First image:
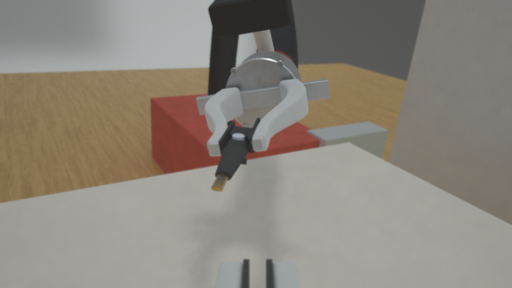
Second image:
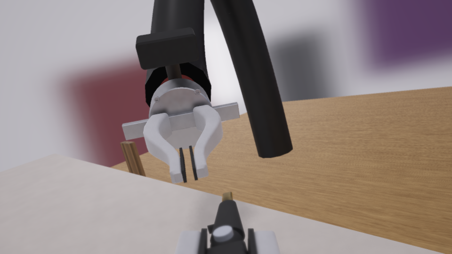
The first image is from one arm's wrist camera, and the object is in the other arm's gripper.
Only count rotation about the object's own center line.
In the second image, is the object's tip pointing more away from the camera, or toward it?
Away
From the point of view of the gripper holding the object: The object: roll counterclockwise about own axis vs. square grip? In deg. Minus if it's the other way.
15
